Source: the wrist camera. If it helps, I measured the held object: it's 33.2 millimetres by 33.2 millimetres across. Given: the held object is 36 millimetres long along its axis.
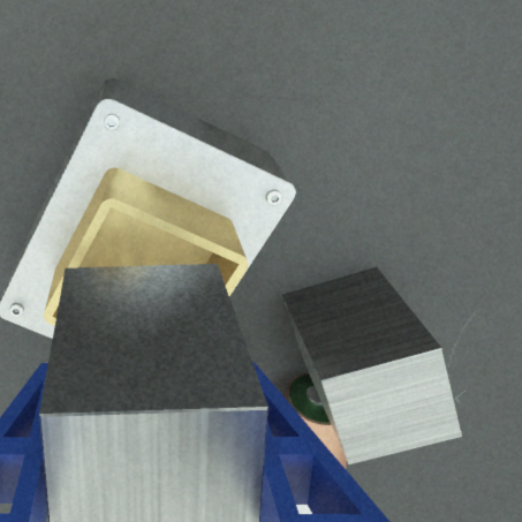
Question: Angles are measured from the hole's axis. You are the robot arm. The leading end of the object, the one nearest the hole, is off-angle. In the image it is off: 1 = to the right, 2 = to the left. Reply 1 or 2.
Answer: 2

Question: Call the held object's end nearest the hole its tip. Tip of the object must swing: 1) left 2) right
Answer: 2

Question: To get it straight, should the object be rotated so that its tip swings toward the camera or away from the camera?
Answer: Toward the camera

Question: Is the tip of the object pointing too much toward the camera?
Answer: No

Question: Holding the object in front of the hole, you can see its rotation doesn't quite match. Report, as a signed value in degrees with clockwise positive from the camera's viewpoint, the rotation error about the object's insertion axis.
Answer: -27.2 degrees

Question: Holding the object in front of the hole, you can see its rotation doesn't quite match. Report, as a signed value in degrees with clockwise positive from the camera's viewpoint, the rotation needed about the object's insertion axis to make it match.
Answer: +27.2 degrees

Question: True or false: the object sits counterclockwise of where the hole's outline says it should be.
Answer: True.

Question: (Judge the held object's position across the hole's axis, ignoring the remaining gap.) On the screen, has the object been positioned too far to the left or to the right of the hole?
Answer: It has been positioned too far to the left.

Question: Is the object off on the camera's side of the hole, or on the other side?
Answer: the other side

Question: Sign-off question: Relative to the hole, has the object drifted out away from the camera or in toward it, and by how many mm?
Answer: Out away from the camera, 1.1 mm
